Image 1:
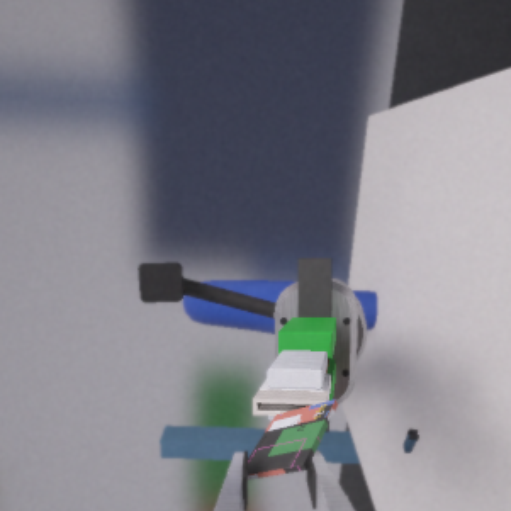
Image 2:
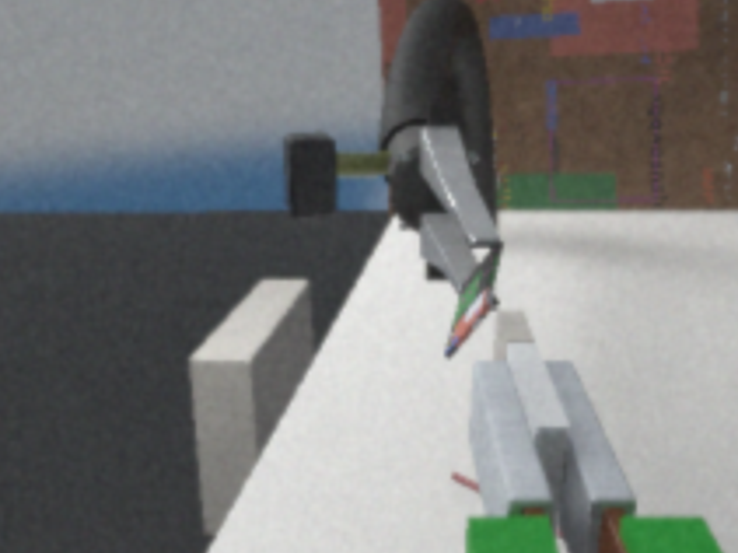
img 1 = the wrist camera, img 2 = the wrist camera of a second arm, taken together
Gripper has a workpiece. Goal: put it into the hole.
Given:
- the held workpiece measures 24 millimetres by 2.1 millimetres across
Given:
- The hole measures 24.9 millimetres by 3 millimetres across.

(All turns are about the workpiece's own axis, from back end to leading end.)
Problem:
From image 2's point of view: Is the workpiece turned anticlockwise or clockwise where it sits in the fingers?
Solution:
Clockwise
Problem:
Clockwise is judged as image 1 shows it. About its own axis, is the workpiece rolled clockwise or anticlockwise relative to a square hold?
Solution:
Anticlockwise
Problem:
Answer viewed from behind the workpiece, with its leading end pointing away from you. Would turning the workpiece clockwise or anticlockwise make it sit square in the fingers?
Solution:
Clockwise
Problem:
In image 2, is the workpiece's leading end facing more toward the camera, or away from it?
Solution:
Toward
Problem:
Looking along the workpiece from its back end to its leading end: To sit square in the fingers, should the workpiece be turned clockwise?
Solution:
Yes
